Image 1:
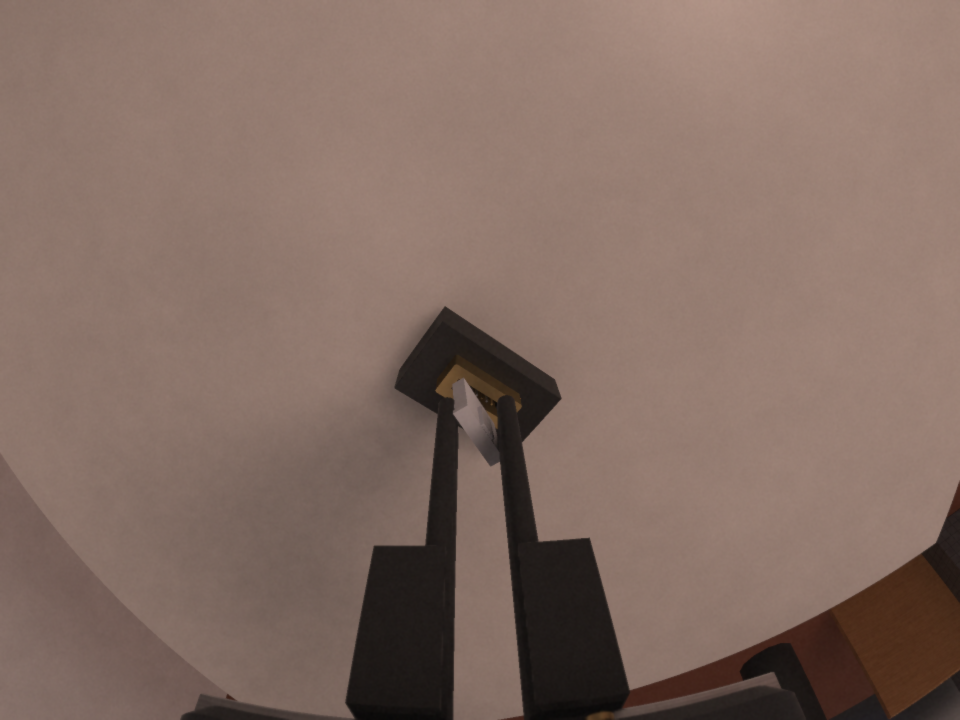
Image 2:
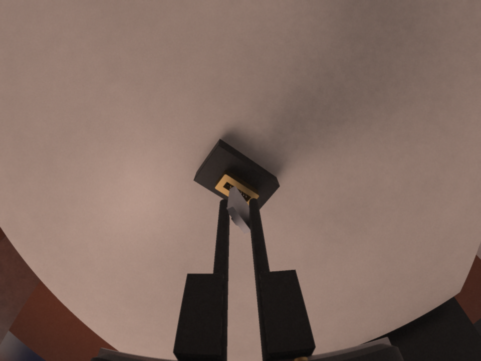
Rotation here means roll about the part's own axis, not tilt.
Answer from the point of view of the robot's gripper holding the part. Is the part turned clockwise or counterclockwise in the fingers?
counterclockwise

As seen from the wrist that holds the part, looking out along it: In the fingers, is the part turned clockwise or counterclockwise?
counterclockwise

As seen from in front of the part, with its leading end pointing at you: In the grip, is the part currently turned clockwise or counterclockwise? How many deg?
29° clockwise

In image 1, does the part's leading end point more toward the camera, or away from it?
away

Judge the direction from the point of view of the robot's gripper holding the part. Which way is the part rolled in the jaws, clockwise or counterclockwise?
counterclockwise
